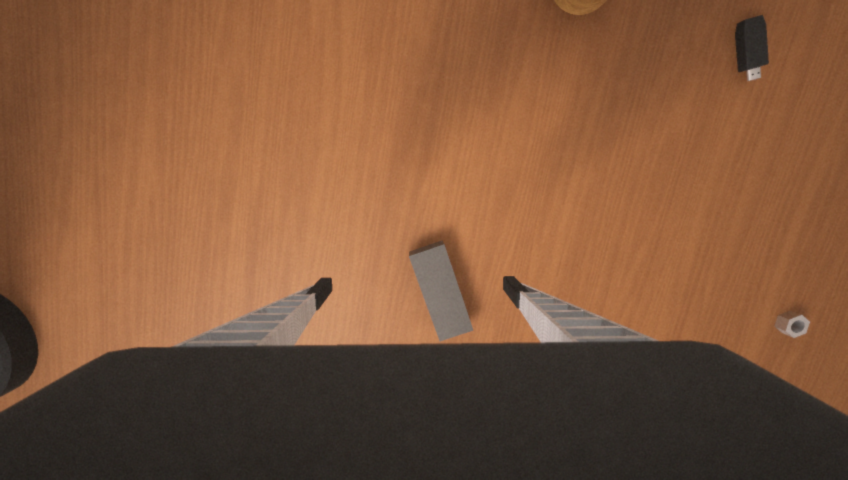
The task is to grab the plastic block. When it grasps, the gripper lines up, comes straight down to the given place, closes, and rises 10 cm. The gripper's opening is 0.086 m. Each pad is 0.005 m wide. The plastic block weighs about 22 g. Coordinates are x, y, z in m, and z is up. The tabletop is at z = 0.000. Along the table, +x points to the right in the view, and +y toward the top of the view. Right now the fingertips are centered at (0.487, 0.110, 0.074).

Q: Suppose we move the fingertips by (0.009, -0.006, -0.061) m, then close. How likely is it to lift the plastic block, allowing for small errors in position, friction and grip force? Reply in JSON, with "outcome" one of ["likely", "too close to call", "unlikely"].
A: {"outcome": "too close to call"}
